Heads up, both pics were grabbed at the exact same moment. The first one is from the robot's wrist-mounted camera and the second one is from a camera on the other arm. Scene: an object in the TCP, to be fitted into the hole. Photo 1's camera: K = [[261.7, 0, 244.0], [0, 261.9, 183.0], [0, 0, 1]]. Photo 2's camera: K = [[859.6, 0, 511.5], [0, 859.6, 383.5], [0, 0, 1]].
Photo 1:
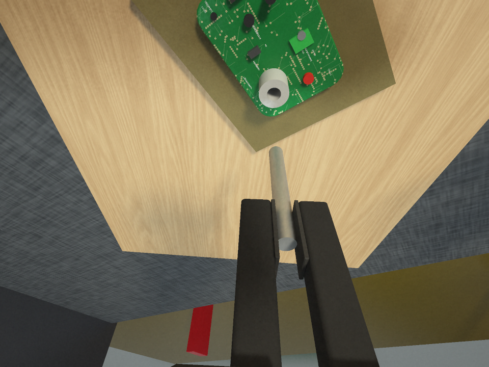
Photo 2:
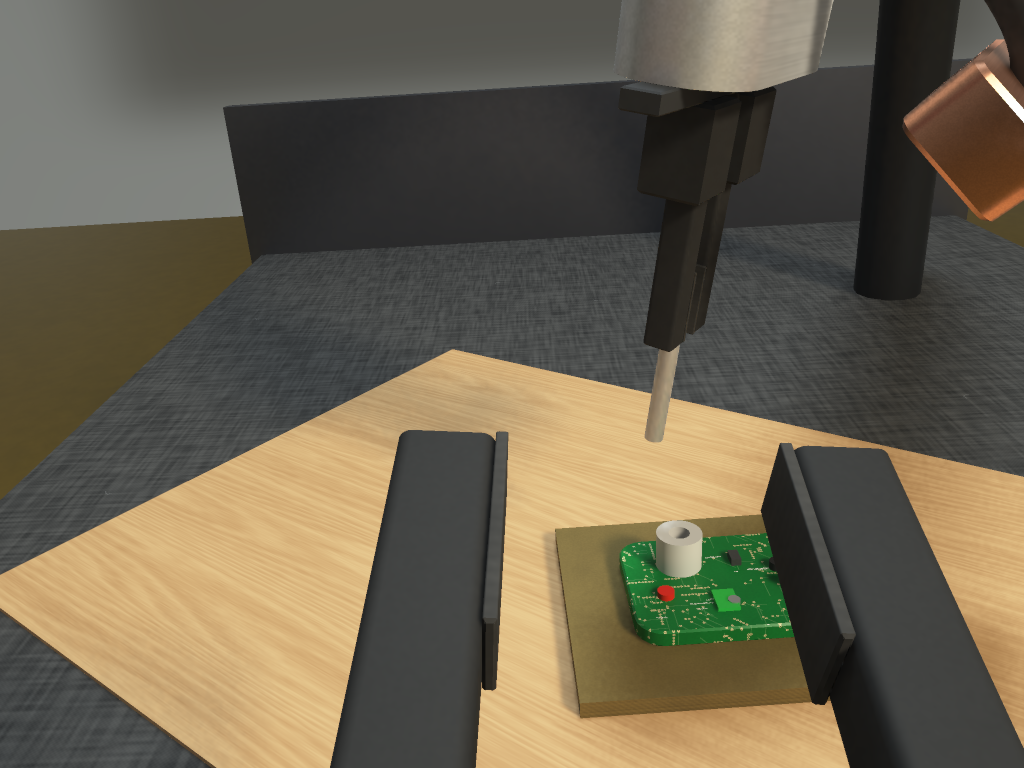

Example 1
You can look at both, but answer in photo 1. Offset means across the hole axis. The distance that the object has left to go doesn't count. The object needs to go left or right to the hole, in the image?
Right
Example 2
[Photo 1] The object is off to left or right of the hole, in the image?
Left
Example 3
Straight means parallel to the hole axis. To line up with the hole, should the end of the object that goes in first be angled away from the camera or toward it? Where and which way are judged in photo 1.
toward
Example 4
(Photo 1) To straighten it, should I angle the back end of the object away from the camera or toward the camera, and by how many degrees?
Away from the camera, 9 degrees
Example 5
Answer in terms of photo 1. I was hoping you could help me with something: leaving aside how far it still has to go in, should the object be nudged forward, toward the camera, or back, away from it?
forward
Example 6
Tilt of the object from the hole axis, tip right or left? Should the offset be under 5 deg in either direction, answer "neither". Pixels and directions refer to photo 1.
neither
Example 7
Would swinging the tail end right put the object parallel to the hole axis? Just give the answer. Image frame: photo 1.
No
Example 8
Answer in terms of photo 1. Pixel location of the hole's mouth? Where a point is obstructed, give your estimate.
(273, 94)
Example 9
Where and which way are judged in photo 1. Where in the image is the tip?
(275, 152)
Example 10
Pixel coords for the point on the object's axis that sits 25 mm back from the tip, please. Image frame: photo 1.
(279, 182)
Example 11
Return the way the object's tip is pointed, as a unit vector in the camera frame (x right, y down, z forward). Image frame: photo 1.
[0.03, -0.61, 0.79]
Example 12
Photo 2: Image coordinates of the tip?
(653, 437)
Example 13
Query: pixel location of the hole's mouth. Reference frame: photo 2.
(679, 532)
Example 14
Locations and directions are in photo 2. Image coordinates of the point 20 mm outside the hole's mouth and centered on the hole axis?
(680, 487)
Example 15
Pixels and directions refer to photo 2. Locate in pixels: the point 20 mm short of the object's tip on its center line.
(661, 390)
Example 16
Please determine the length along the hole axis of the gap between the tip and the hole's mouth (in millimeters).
38.7 mm
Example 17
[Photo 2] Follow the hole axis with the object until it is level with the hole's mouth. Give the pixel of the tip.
(653, 526)
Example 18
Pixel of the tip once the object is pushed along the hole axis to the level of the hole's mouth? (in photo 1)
(273, 110)
